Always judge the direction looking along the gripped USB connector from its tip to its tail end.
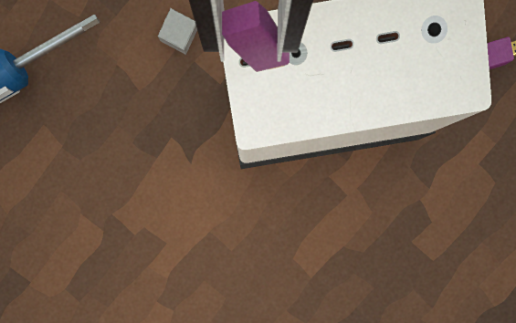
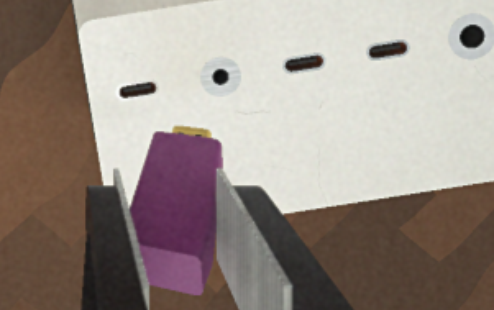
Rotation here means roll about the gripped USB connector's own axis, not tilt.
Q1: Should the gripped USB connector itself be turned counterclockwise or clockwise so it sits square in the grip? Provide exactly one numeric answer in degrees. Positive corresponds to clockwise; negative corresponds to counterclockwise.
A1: -5

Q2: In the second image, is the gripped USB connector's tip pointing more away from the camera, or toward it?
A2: away
